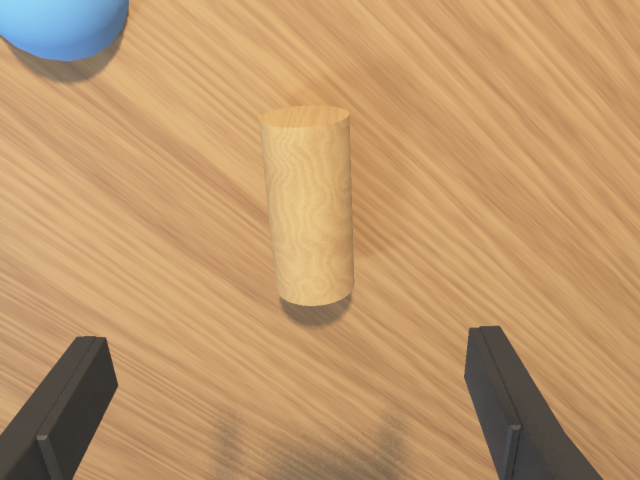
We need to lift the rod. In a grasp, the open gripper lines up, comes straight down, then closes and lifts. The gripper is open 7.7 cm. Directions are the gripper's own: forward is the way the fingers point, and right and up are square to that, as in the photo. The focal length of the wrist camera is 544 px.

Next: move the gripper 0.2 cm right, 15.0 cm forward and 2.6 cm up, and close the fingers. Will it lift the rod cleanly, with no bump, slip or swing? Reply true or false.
false

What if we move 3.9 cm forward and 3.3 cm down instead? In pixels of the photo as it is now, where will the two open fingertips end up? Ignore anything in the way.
(178, 365) and (427, 359)

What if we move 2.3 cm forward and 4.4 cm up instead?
(109, 135) and (457, 123)
